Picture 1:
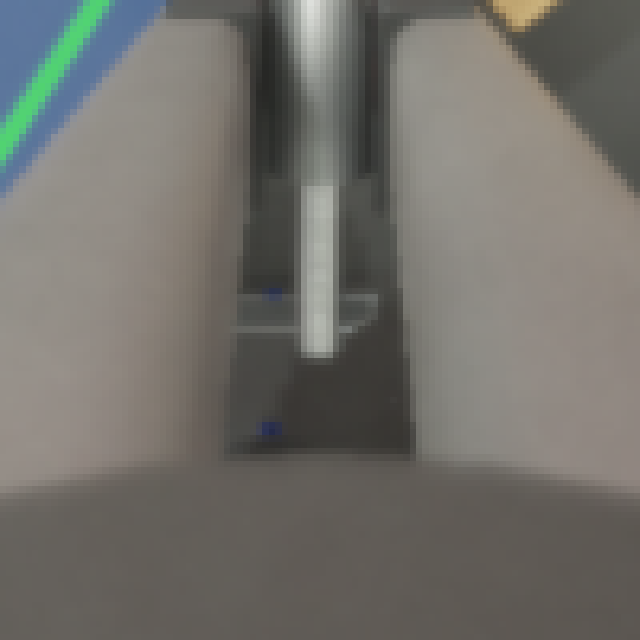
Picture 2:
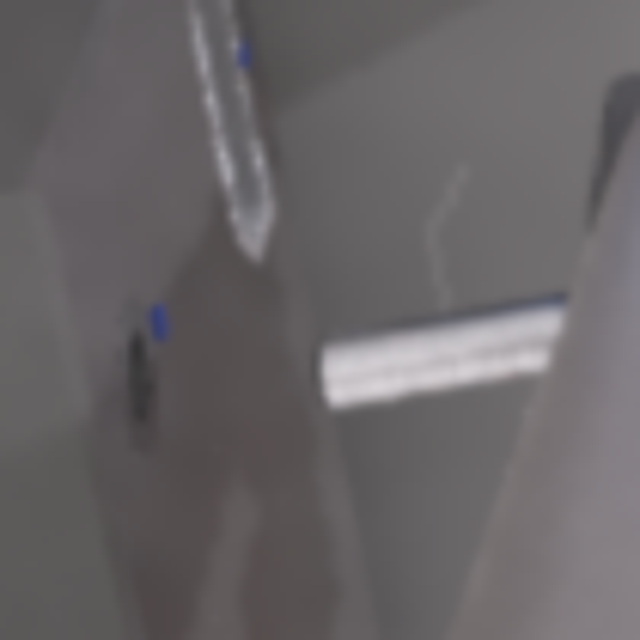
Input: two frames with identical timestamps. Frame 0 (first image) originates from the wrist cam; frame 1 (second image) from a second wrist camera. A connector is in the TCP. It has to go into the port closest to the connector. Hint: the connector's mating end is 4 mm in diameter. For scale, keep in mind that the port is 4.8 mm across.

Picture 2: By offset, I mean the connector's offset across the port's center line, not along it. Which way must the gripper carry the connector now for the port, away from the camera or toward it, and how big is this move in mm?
Toward the camera, 7.1 mm.

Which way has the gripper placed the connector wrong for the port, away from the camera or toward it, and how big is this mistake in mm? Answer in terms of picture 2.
Away from the camera, 7.1 mm.

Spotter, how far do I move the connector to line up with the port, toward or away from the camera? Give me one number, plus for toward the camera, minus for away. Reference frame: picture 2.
+7.1 mm

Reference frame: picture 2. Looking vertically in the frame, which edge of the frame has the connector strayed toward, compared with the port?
The bottom edge

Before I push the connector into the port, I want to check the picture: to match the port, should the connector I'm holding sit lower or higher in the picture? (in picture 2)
higher
